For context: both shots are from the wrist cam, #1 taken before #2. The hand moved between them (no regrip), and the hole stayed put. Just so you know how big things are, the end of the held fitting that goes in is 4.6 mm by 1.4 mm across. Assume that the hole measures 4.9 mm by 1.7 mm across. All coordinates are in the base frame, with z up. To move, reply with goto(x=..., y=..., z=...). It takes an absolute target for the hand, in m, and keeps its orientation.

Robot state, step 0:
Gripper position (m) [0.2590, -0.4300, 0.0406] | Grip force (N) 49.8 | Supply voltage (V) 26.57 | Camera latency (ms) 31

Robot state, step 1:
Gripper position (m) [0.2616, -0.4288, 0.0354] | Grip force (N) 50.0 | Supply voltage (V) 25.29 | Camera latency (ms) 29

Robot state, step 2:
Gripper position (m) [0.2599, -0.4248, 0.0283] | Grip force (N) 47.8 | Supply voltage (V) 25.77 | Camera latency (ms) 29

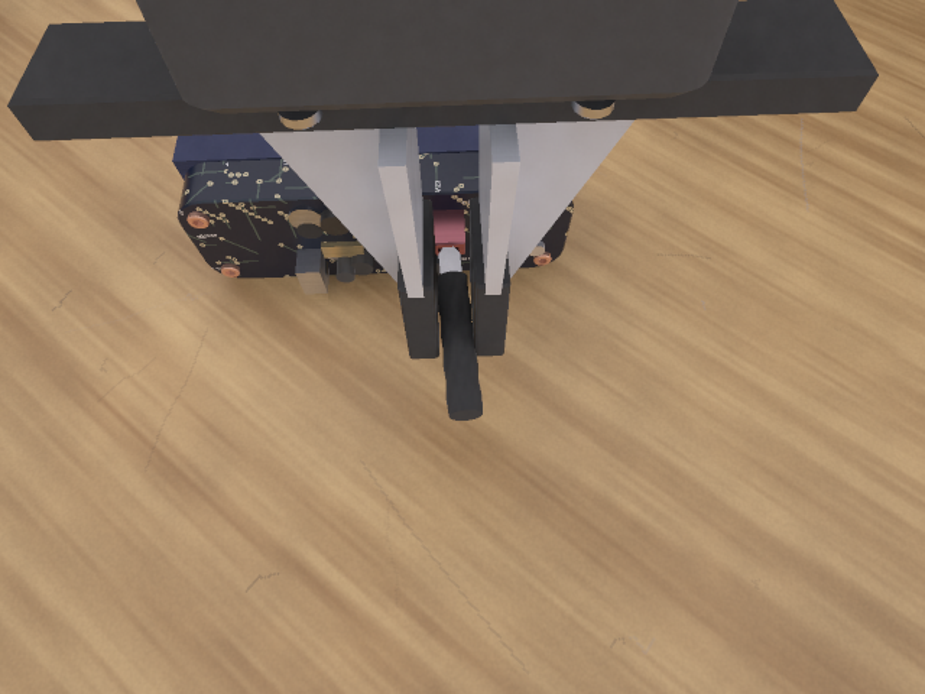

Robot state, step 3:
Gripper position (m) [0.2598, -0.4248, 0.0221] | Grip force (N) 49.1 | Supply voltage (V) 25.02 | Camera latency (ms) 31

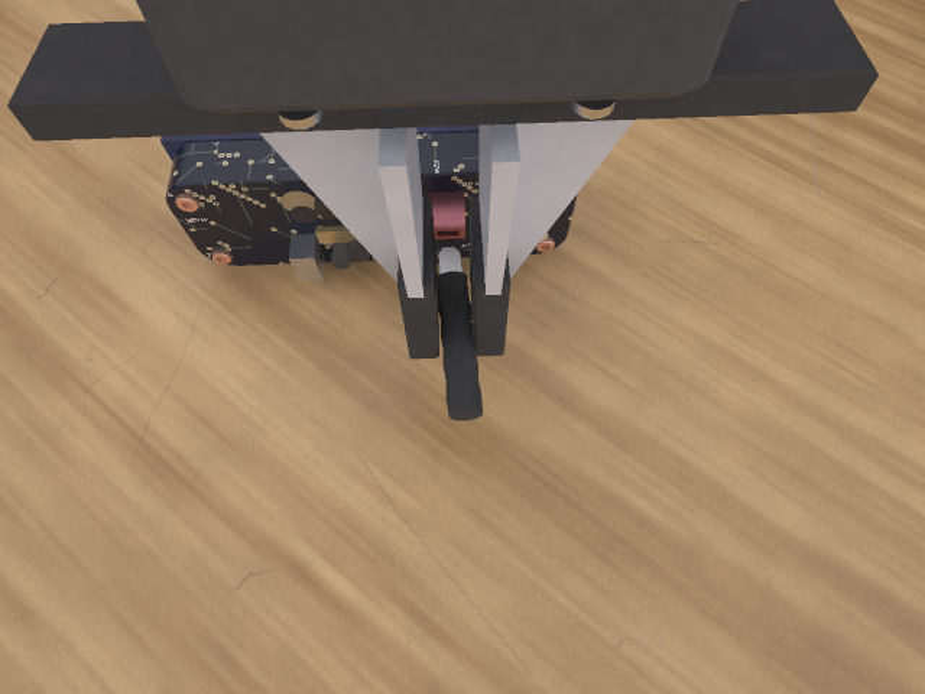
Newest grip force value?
49.1 N

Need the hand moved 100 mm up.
goto(x=0.2598, y=-0.4248, z=0.1221)
